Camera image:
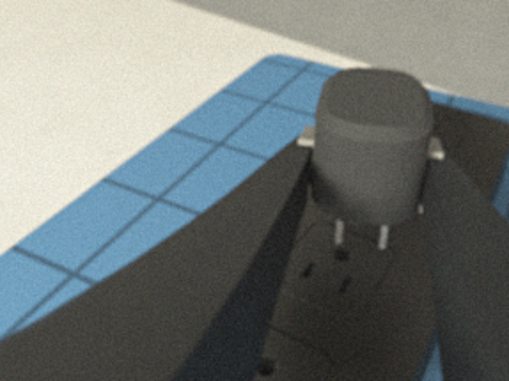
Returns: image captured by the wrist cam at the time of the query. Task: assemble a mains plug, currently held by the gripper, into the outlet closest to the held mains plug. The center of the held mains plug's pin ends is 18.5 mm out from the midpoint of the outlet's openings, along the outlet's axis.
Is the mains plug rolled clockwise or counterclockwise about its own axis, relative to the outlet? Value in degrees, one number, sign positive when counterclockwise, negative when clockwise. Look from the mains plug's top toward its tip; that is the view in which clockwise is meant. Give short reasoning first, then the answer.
Across its tip, its midline runs from (338, 225) to (385, 230)
Matched to the outlet, that would run from (340, 219) to (383, 235)
So it's rolled about 21° counterclockwise
Answer: 21
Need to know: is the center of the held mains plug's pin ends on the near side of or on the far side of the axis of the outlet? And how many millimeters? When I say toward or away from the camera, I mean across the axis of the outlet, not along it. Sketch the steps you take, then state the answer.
Tip at (361, 227), outlet at (334, 266)
Gap along the axis ≈ 18.5 mm
Pushed straight in, it lands at (357, 270)
Its miss has a component of 1.8 px to the near side
Scale that way ≈ 2.36 px/mm
Offset = 1.8 / 2.36 = 0.8 mm
Answer: Near side, 0.8 mm
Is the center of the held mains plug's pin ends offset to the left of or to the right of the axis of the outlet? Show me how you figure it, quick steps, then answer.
Tip at (361, 227), outlet at (334, 266)
Gap along the axis ≈ 18.5 mm
Pushed straight in, it lands at (357, 270)
Its miss has a component of 23.3 px right
Scale that way ≈ 3.12 px/mm
Offset = 23.3 / 3.12 = 7.5 mm
Answer: Right
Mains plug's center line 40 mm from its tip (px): (374, 112)
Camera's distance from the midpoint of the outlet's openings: 17.8 cm
